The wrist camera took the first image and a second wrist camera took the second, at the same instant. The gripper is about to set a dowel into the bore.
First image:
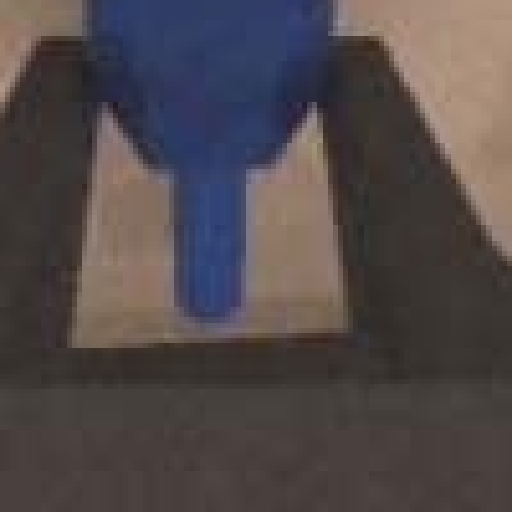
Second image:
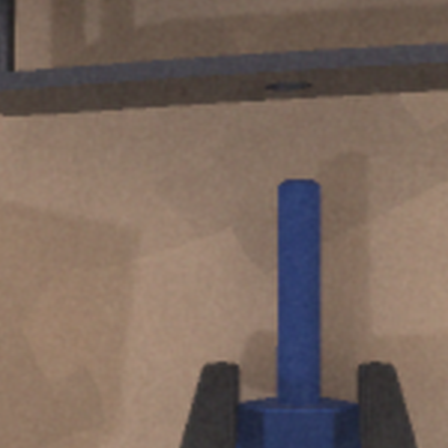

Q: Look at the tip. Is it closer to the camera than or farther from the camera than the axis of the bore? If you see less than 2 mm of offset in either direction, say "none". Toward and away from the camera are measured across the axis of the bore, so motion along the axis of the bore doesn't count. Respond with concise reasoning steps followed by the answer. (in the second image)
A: The second image: tip at (299, 180), bore at (288, 86)
The first image: tip at (208, 298), bore at (226, 432)
Let g be the gap along the axis, d the offset away from the second image's camera, and s the offset to the right in the second image
s ≈ 1.1 mm
In the second image it looks 15.4 mm out along the axis: 0.98 g + 0.18 d = 15.4
In the first image it looks 14.3 mm out along the axis: 0.46 g + 0.89 d + 0.07 s = 14.3
Solving: g = 14.1 mm, d = 8.7 mm
Final answer: farther
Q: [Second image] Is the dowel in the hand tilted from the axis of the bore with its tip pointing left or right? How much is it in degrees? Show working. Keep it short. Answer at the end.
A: Tip at (299, 180)
30 mm back along its center line: (298, 366)
If it were straight, that would be at (309, 365)
The difference has a component of 10.1 px left
At about 6.21 px/mm, that's 10.1 / 6.21 = 1.6 mm
Its back end leans asin(1.6 / 30) = 3° that way, so its tip points right
Final answer: right, 3°
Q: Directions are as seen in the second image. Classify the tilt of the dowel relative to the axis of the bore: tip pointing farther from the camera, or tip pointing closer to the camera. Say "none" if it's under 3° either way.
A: none
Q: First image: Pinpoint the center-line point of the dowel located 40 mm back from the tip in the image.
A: (209, 61)
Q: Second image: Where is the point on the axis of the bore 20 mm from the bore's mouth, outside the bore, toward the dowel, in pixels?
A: (294, 214)
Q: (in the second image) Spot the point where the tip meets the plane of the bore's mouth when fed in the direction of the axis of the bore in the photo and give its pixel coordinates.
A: (295, 95)
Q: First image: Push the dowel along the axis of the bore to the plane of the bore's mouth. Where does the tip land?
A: (215, 363)
